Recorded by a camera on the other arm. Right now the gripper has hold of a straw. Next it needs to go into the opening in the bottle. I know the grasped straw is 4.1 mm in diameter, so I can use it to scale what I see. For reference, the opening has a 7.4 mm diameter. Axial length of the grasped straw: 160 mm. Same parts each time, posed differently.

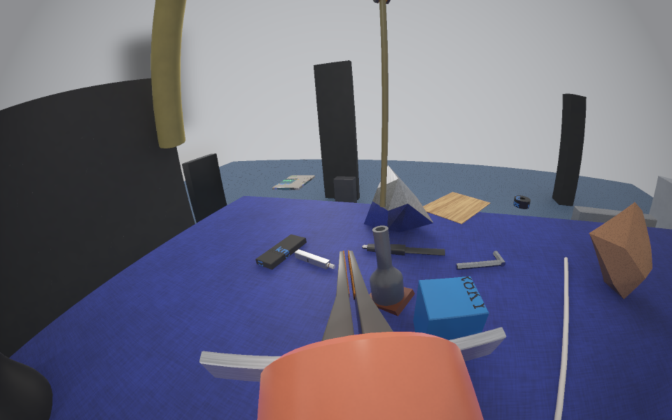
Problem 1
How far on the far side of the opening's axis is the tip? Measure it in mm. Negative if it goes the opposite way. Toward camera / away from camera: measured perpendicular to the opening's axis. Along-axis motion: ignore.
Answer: 0
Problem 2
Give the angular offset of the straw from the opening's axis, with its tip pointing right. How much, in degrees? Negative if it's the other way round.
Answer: -9
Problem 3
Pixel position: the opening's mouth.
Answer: [380, 228]

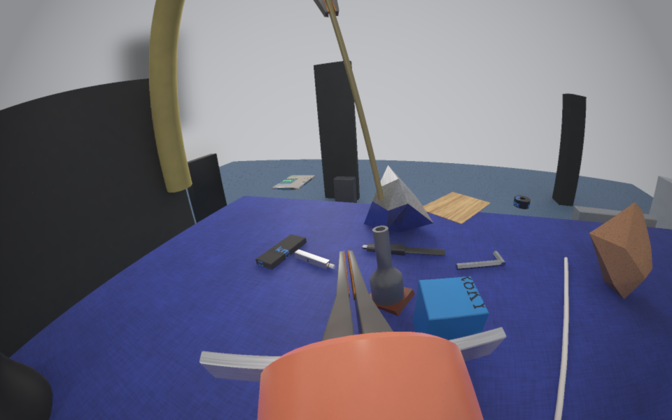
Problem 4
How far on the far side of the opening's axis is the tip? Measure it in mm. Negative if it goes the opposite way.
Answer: 6
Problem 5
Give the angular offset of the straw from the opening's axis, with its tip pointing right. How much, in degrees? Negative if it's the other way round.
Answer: 4
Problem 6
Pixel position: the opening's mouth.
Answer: [380, 228]

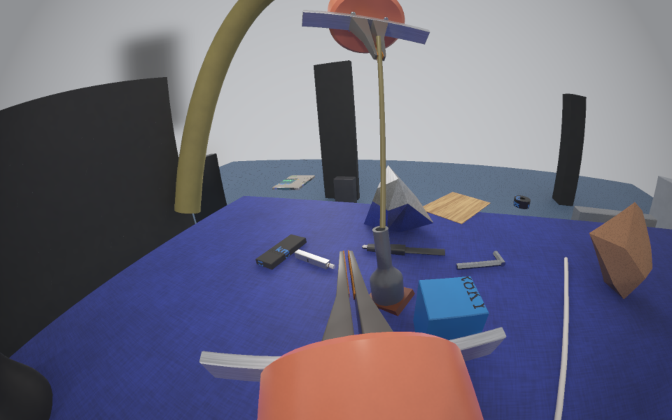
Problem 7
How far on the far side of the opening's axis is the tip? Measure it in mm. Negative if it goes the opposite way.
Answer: 0
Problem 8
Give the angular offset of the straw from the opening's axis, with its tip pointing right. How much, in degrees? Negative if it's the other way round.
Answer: -9
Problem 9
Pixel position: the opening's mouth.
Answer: [380, 228]

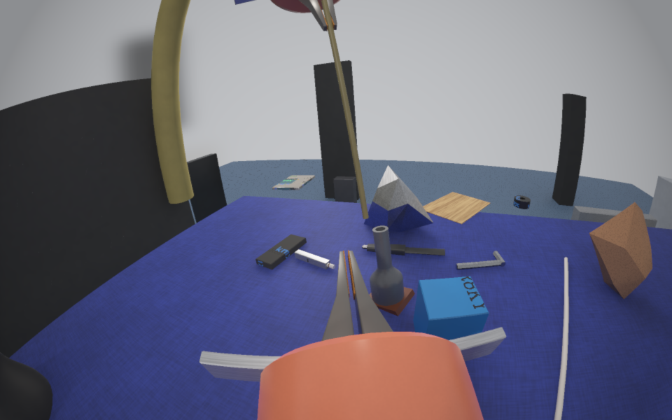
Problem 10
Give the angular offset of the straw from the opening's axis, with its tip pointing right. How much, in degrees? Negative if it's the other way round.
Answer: 0
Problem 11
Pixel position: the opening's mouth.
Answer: [380, 228]

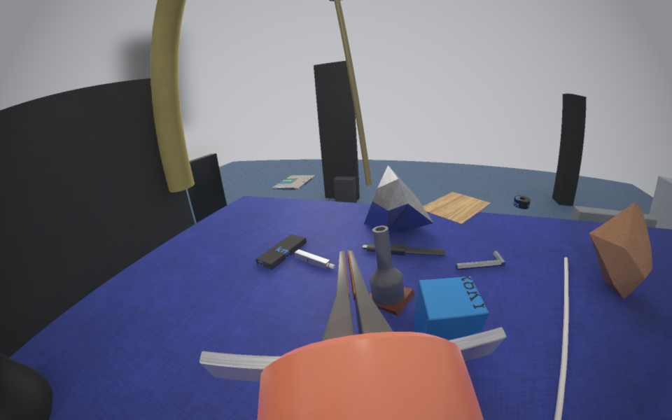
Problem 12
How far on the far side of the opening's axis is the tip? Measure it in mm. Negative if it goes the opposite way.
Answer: 6
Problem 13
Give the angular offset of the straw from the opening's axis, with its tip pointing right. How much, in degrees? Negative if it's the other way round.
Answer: -1
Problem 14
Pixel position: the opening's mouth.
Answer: [380, 228]

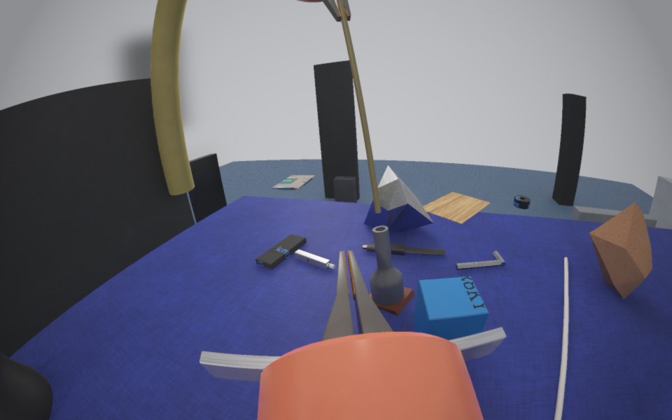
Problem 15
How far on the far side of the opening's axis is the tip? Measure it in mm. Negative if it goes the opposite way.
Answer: 0
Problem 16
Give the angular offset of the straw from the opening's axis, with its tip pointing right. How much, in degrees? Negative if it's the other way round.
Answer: 0
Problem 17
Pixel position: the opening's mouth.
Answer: [380, 228]

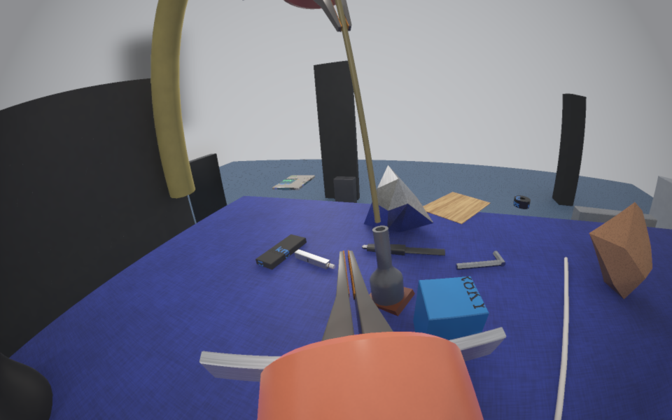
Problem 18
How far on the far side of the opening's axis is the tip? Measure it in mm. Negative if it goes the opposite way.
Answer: 1
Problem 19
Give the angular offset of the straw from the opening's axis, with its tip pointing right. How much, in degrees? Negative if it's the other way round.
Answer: 0
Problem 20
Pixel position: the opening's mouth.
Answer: [380, 228]

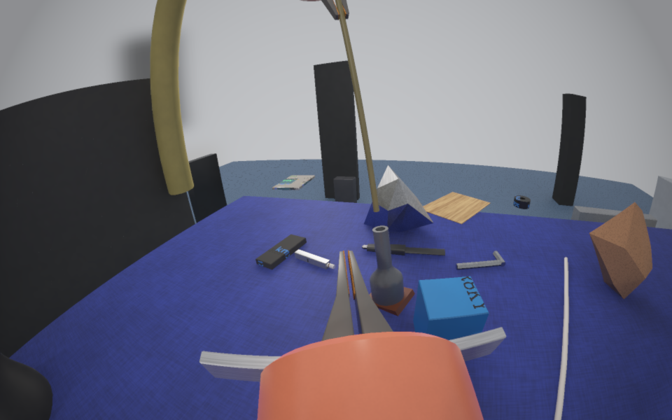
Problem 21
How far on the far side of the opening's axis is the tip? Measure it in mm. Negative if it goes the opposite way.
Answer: -1
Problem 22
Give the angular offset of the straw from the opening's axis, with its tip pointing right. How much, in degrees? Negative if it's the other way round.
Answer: 0
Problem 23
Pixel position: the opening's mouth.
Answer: [380, 228]
